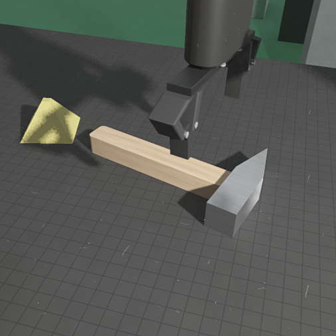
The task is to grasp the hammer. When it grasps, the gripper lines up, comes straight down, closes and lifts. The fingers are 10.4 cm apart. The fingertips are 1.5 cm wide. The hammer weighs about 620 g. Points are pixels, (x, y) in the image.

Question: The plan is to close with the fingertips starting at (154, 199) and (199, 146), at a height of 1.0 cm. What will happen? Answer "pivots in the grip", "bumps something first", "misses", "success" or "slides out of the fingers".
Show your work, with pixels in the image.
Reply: Way in: clear.
The fingers overlap it by 1.2 cm from their tips.
Width at the pads: 2.6 cm
Once gripped, the pads press on it head-on.
Weight: about 620 g
Center of mass: (232, 190), 6.2 cm horizontally from the middle of where it's gripped
That's more twist than the pads can resist.
Answer: pivots in the grip
